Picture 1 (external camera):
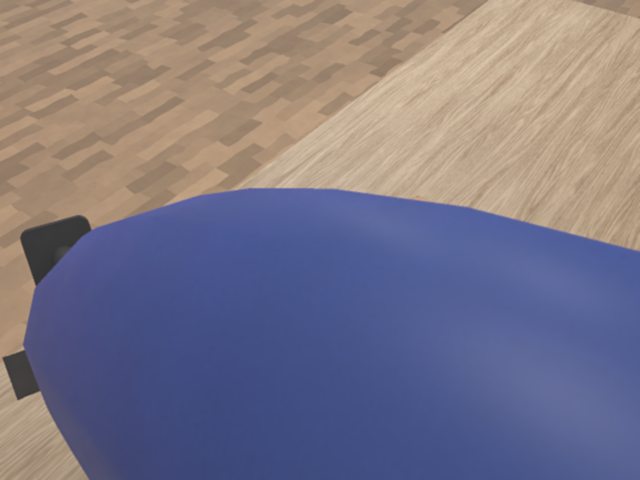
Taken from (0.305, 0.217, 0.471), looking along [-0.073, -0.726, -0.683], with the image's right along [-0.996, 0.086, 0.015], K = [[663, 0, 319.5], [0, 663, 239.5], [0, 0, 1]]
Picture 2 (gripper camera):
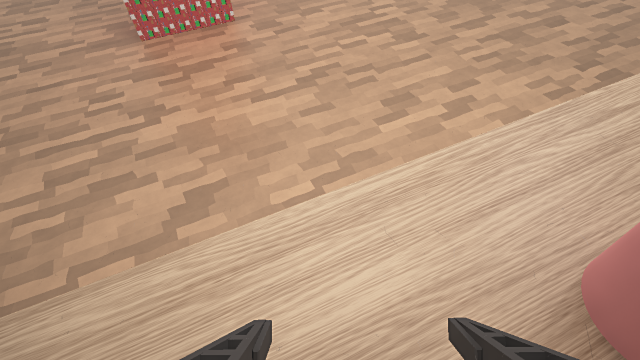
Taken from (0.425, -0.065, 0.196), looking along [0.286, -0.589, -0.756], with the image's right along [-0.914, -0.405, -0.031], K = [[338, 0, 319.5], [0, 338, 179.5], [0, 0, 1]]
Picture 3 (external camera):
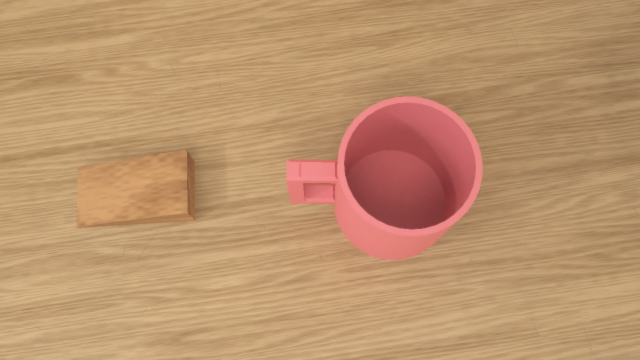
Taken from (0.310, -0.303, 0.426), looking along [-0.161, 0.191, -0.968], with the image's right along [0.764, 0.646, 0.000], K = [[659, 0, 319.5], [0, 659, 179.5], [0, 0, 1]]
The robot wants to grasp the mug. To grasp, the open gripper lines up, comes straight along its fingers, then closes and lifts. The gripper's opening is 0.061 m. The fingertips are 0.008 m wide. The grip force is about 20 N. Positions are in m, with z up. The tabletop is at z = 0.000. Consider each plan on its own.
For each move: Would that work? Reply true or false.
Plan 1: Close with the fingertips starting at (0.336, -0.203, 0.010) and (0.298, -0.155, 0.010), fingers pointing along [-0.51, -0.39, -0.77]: false
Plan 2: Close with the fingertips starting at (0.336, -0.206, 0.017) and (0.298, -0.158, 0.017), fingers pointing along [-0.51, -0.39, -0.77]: false
